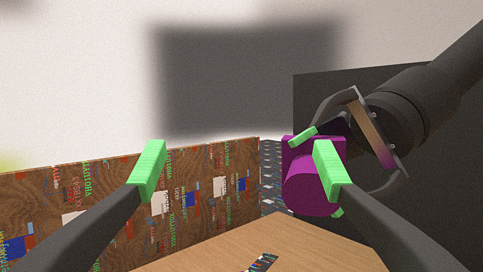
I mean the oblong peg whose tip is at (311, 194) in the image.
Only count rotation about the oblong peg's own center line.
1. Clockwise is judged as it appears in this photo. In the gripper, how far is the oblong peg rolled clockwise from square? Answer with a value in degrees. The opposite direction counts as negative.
30
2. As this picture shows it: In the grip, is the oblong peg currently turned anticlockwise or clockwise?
clockwise
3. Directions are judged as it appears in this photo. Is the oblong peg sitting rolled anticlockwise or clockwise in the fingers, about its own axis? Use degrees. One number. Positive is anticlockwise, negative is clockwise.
-30
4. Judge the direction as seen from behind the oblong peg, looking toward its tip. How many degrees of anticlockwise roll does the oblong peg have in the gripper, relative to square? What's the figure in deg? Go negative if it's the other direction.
30
